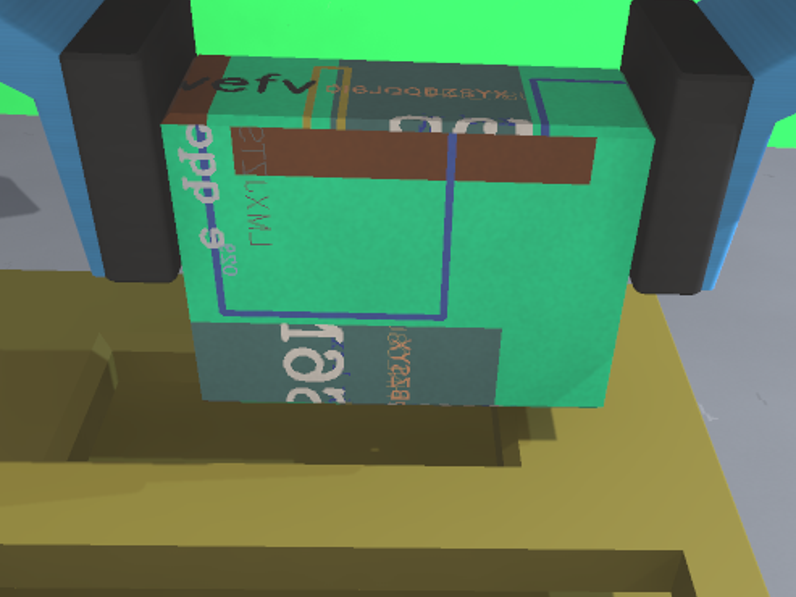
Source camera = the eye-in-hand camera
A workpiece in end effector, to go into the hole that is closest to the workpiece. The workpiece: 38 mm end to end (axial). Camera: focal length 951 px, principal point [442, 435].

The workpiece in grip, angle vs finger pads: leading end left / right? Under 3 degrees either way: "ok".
ok
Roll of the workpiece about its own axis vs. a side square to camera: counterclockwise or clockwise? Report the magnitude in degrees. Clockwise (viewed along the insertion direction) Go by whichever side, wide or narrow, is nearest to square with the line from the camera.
Counterclockwise, 1 degree
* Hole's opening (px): [295, 394]
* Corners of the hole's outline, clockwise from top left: [109, 339], [492, 347], [505, 456], [63, 450]
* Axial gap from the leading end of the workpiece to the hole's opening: 5.4 mm
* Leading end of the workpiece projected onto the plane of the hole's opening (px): [404, 395]
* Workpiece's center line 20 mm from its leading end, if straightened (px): [407, 234]
